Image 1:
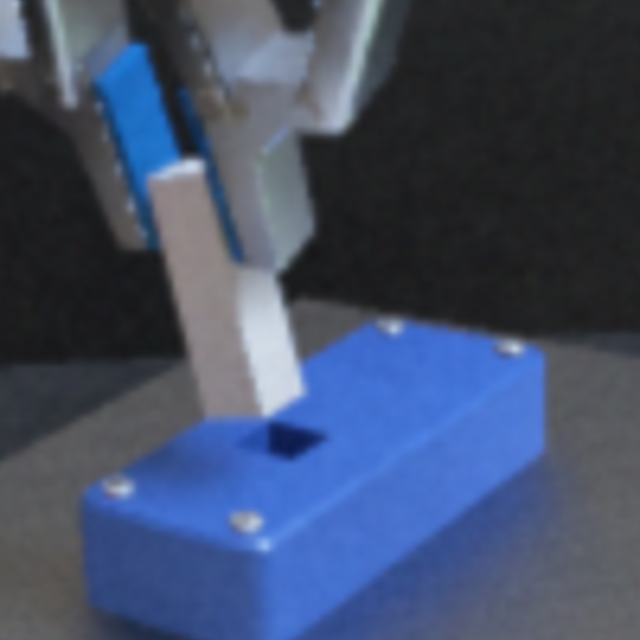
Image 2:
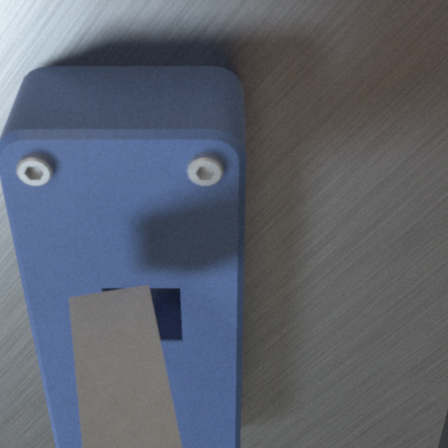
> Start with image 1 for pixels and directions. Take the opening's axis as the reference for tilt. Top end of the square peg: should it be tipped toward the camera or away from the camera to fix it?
toward
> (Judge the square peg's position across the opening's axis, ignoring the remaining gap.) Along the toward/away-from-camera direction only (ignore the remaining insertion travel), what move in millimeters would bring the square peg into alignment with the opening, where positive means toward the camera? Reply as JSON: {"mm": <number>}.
{"mm": -11}
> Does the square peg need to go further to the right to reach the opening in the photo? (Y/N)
Y
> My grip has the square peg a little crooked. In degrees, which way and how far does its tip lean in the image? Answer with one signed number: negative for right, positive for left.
-11°
